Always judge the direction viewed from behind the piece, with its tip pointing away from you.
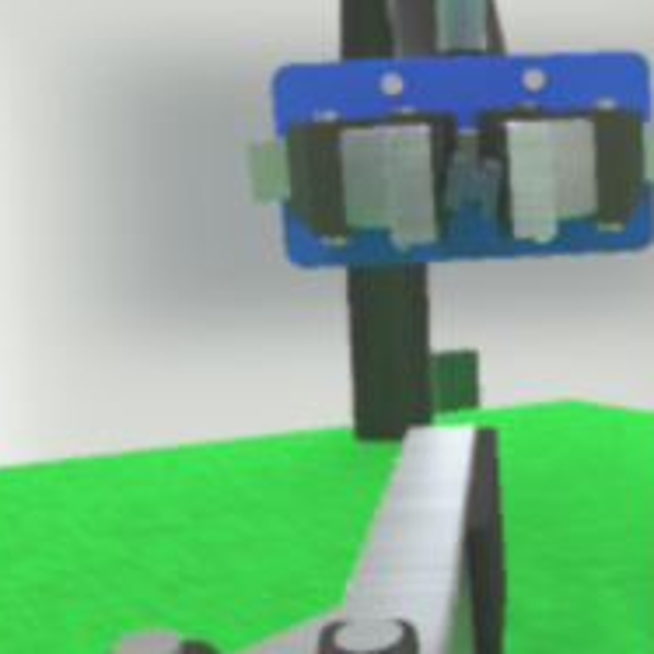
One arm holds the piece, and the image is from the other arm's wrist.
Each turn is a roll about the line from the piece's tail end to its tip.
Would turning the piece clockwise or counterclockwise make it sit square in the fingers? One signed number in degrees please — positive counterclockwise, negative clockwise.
-14
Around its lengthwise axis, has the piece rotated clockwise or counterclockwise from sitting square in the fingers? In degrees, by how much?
14 deg counterclockwise
